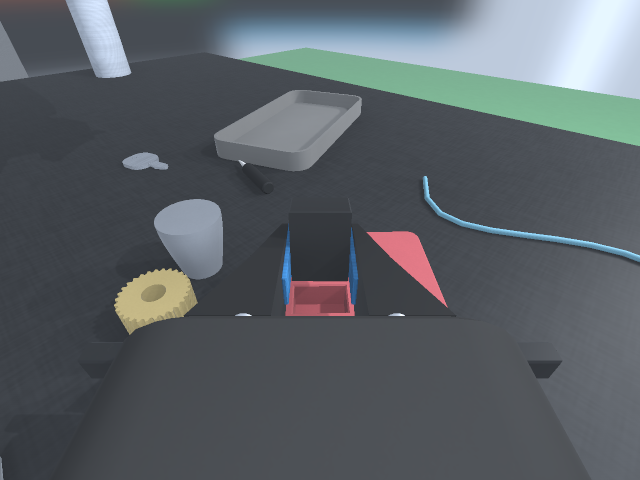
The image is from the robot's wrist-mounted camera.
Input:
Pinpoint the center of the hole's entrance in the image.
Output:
(320, 298)
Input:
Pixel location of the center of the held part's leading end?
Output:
(319, 271)
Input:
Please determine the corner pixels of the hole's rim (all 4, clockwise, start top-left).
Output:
(294, 285), (345, 284), (348, 311), (292, 312)
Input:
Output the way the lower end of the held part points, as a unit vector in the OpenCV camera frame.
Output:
[0.00, 0.88, 0.48]
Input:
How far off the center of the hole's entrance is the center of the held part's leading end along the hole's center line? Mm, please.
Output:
18 mm
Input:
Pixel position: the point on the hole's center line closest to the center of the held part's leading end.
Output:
(320, 267)
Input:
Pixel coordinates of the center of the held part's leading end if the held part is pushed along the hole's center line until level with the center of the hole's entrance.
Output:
(319, 302)
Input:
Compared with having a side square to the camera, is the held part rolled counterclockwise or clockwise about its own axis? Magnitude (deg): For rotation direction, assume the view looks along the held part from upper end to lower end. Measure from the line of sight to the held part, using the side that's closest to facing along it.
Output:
0 degrees
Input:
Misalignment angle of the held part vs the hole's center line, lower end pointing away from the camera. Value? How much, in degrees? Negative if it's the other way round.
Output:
-10
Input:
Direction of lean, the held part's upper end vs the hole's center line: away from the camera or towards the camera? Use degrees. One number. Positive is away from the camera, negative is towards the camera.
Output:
10
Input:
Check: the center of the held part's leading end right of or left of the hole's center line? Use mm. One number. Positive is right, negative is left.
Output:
0
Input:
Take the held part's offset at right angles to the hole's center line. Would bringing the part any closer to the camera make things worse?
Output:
Yes
